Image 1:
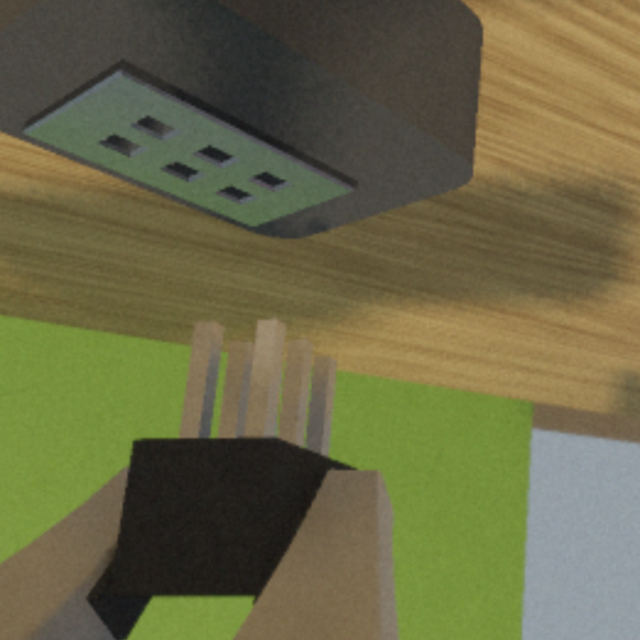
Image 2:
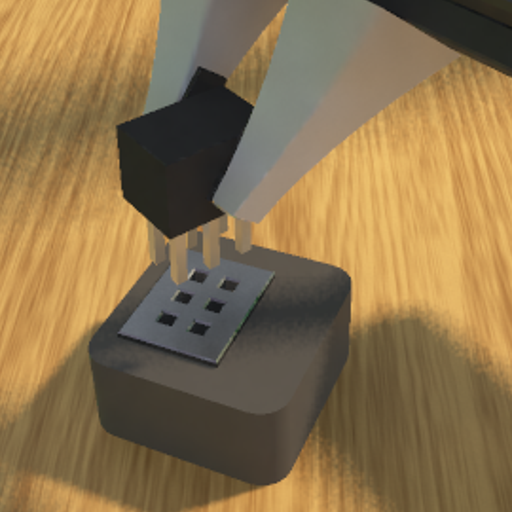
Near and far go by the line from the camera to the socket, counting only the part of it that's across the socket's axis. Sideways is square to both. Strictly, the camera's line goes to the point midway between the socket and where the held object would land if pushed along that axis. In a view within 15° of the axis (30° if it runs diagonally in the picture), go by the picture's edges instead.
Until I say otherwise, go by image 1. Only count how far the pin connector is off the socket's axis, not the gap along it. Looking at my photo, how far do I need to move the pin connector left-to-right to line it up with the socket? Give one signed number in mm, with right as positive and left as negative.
-11.9 mm

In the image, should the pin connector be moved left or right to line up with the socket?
Left

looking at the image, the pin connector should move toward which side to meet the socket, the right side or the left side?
the left side
